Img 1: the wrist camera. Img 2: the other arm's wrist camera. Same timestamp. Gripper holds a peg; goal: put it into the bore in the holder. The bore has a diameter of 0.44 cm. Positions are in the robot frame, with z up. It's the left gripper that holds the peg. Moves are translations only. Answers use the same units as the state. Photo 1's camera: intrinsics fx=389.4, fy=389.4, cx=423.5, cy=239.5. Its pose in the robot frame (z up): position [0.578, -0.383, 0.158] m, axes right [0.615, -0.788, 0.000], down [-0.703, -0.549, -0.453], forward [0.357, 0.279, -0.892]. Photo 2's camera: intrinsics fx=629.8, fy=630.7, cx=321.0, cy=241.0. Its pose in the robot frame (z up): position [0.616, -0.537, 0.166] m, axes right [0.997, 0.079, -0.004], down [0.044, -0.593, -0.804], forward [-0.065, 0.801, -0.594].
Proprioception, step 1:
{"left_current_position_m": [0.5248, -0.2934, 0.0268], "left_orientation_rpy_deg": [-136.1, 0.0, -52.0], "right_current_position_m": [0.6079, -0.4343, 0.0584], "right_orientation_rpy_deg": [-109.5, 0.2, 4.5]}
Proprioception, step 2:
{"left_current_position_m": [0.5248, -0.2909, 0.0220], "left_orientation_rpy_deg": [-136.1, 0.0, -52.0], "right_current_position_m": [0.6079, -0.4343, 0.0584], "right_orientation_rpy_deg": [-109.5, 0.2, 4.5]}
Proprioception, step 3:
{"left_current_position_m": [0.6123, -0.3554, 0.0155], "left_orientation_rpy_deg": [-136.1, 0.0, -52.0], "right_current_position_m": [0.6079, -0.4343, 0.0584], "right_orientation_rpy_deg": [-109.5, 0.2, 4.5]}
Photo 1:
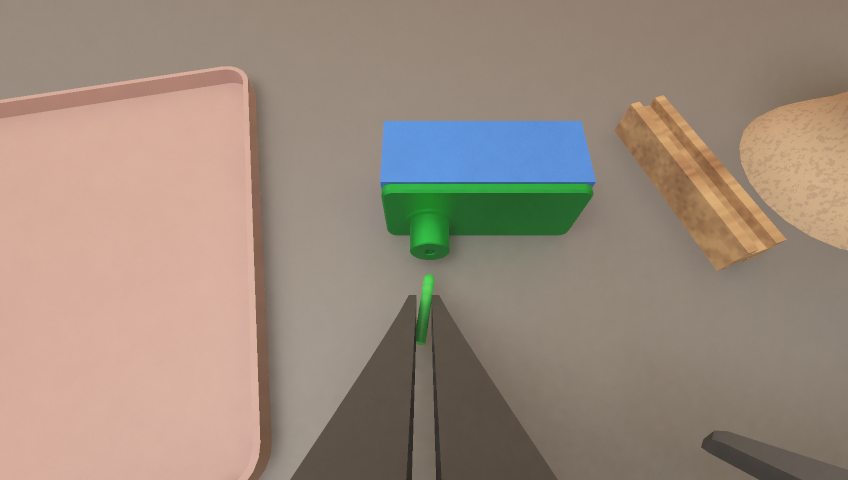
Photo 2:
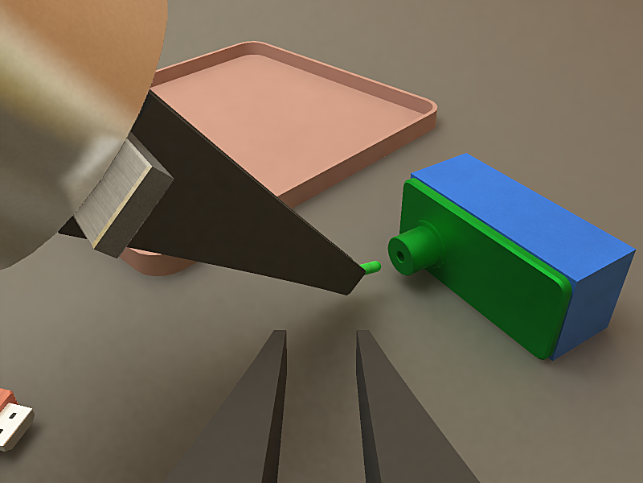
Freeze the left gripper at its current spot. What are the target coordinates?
[0.6123, -0.3554, 0.0155]
